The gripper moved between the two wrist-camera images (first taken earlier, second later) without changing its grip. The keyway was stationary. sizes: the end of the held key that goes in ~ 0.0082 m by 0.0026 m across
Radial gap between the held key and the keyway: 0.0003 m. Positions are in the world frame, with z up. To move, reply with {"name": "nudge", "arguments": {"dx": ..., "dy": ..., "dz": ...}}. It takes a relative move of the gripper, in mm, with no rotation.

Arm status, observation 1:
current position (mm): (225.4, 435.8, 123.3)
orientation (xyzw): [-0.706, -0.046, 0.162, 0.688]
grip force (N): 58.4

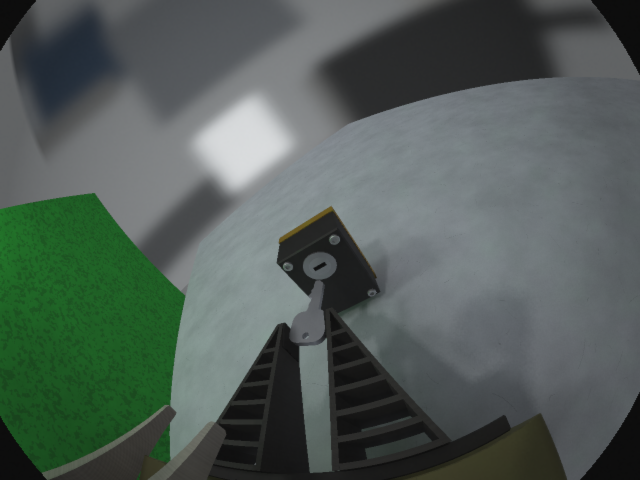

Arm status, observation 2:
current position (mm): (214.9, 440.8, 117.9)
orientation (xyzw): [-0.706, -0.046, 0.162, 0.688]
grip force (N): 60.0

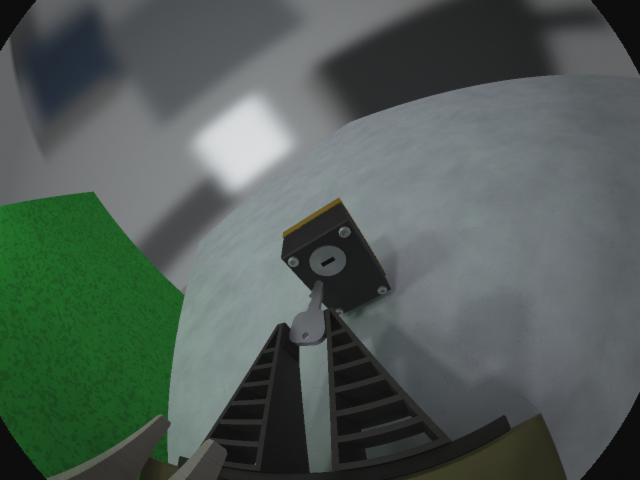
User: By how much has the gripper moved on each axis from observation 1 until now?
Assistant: (-10.5, 5.0, -5.4)
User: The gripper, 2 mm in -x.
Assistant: {"name": "nudge", "arguments": {"dx": -2.0, "dy": 0.0, "dz": 0.0}}
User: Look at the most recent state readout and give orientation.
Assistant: [-0.706, -0.046, 0.162, 0.688]
